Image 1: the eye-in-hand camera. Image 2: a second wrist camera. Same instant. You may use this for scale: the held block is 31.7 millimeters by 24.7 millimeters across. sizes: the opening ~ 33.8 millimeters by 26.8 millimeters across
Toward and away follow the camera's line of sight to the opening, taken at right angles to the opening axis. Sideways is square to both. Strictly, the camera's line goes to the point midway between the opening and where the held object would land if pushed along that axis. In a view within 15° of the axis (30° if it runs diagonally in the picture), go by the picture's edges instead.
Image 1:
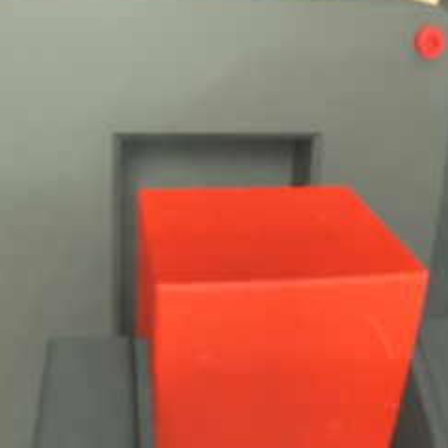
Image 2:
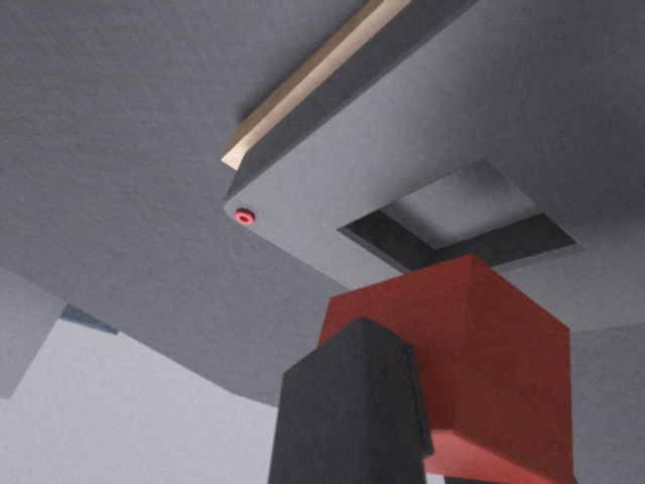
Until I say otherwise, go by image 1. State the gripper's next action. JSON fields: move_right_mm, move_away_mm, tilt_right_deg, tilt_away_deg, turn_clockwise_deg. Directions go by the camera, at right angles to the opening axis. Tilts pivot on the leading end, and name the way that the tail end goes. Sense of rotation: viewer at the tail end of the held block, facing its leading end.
{"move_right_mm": -0.5, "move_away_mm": -0.2, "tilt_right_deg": 0, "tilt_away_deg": 0, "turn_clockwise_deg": 0}

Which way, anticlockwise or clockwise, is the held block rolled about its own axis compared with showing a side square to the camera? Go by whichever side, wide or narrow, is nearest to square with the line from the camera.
Clockwise
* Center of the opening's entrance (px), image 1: (214, 255)
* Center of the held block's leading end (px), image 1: (236, 307)
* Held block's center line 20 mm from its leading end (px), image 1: (272, 403)
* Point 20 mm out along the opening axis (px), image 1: (239, 327)
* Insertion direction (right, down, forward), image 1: [-0.03, -0.27, 0.96]
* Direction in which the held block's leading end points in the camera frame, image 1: [-0.03, -0.27, 0.96]
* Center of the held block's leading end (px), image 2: (440, 309)
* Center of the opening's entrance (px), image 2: (451, 238)
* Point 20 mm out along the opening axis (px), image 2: (438, 337)
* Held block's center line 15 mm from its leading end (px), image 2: (428, 396)
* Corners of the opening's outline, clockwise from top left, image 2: (342, 230), (483, 163), (577, 248), (429, 288)
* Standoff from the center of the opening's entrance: 15 mm
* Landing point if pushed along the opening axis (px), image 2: (449, 237)
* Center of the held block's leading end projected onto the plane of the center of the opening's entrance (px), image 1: (217, 255)
